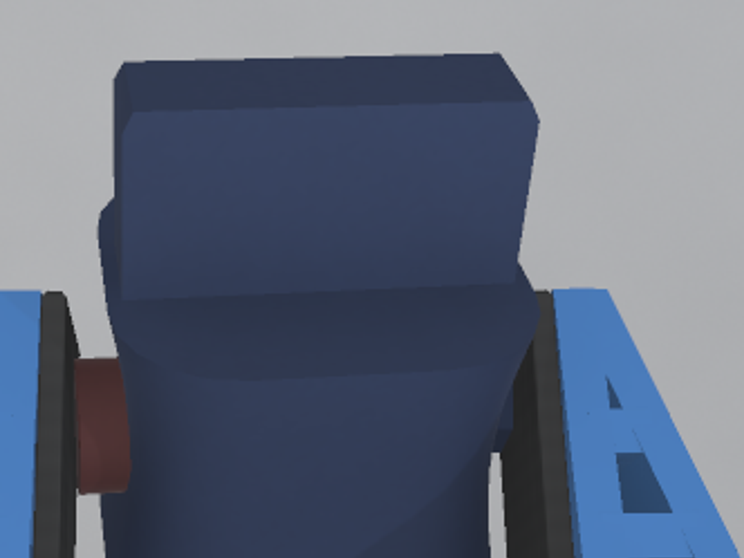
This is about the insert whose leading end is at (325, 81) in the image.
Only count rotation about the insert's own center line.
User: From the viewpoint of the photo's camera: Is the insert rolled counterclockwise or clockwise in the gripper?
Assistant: counterclockwise
